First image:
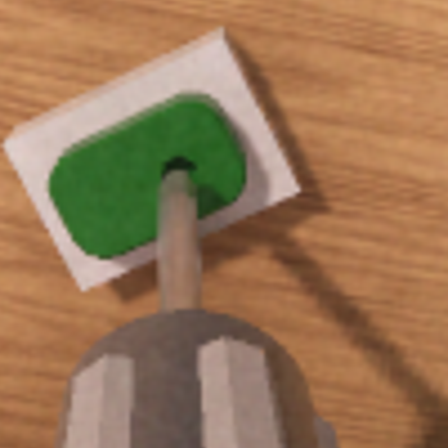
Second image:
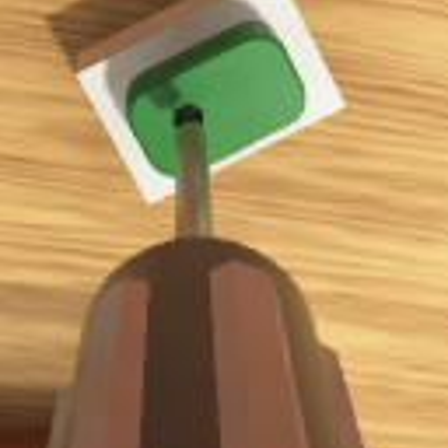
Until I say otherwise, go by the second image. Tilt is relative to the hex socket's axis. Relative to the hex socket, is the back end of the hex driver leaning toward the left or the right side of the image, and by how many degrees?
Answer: Toward the left side, 3 degrees
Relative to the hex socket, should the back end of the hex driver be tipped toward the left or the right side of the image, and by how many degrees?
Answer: Toward the right side, 3 degrees
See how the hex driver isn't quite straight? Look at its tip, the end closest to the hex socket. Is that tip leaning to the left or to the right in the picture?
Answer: Right
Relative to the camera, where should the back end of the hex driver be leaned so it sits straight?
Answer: Away from the camera
